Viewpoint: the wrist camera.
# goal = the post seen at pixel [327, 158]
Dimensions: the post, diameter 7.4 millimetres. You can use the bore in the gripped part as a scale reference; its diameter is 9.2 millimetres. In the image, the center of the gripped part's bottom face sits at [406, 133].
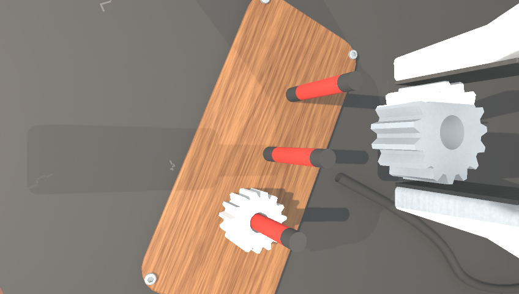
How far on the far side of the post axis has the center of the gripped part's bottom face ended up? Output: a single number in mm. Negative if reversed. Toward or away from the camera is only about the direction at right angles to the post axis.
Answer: 6.8
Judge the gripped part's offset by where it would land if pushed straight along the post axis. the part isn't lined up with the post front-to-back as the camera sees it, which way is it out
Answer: back, away from the camera
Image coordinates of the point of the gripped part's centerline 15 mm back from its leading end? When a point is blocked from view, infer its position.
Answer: [449, 132]
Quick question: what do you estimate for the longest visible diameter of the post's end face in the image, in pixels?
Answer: 20 px
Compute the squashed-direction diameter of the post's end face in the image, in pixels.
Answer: 16 px
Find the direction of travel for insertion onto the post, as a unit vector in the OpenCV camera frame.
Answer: [-0.41, -0.02, 0.91]
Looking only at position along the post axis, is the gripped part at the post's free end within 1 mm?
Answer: No
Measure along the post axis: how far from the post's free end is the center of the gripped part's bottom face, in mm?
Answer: 31.7 mm
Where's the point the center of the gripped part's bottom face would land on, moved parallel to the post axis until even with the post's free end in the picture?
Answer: [343, 134]
